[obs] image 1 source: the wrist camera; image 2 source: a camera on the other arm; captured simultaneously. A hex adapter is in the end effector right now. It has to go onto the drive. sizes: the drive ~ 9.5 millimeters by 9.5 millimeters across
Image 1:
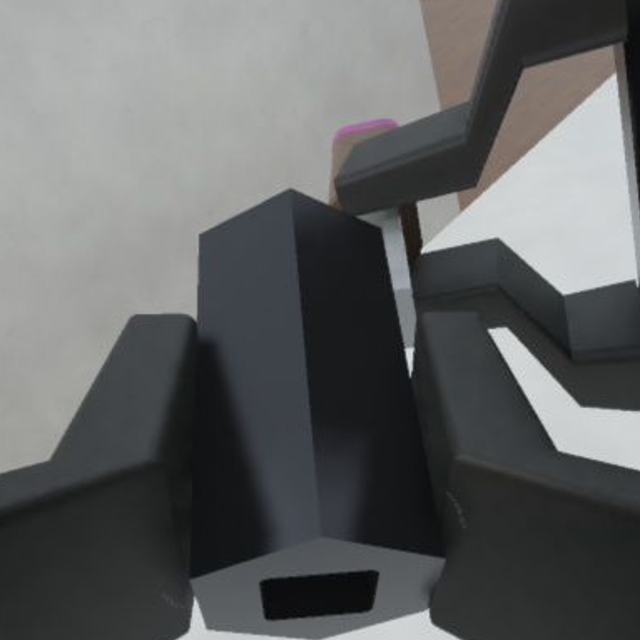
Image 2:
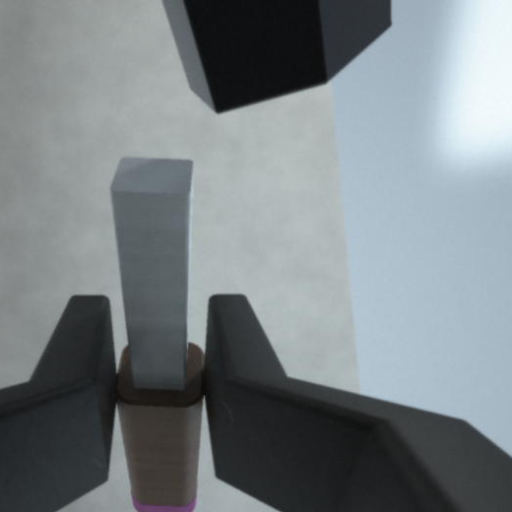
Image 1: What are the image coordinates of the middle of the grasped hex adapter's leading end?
(292, 267)
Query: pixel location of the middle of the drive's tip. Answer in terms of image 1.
(382, 323)
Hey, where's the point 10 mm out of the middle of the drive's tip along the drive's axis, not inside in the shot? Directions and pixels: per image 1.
(384, 359)
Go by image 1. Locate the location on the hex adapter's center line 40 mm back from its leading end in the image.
(318, 589)
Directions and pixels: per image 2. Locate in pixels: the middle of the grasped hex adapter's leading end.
(281, 63)
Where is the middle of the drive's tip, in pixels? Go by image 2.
(153, 174)
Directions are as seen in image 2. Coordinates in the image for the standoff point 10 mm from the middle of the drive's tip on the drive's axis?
(149, 81)
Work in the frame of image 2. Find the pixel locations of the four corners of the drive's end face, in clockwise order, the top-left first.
(121, 156), (193, 159), (190, 194), (108, 190)
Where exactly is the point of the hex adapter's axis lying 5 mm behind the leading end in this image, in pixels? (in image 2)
(272, 13)
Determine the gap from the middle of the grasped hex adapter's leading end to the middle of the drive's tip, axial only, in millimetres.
10.1 mm
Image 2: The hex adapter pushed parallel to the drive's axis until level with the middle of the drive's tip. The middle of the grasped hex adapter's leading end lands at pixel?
(267, 150)
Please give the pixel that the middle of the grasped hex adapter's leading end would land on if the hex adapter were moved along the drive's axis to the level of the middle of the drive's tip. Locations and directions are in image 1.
(297, 236)
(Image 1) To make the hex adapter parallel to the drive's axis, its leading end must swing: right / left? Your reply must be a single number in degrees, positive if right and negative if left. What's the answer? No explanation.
7
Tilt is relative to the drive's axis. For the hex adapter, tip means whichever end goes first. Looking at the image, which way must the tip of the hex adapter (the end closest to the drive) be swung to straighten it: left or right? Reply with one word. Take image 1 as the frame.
right
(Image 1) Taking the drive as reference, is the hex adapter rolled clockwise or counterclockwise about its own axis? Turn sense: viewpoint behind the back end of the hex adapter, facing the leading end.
clockwise
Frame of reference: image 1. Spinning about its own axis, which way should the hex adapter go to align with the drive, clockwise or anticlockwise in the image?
It should go anticlockwise.
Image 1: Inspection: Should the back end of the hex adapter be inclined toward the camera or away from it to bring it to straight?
The back end should be inclined 20° toward the camera.
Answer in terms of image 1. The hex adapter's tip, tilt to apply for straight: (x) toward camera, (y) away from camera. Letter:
y
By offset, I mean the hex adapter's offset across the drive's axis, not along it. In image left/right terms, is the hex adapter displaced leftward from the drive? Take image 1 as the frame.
Yes
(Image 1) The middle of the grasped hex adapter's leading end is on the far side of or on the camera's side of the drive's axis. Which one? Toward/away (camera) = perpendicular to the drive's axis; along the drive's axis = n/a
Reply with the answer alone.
camera's side
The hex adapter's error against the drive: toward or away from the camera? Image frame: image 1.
Toward
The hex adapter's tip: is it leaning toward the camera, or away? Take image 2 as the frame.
away
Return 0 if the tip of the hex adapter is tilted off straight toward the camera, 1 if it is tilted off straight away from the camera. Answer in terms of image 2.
1
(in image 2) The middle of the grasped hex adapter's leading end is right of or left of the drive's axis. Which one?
right
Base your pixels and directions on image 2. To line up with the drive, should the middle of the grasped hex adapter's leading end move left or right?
left
